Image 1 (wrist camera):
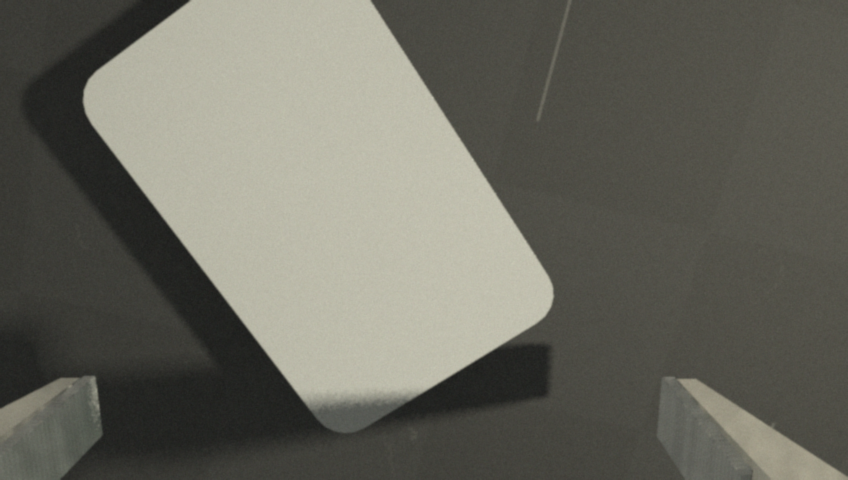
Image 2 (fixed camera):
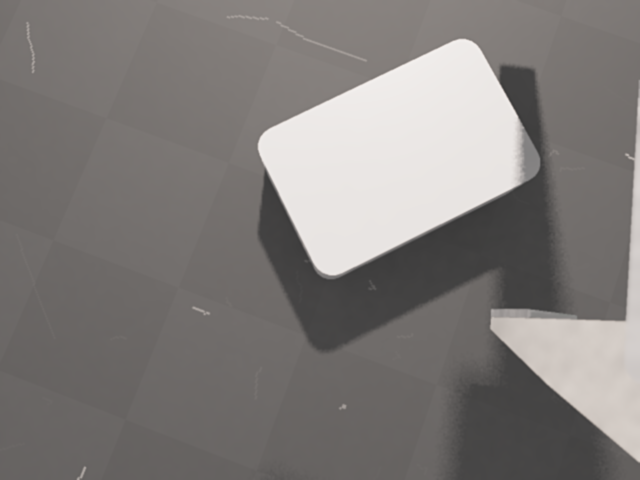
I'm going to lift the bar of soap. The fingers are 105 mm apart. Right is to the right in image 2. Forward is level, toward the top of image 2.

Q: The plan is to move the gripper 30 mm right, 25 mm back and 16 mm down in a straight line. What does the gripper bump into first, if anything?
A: Nothing
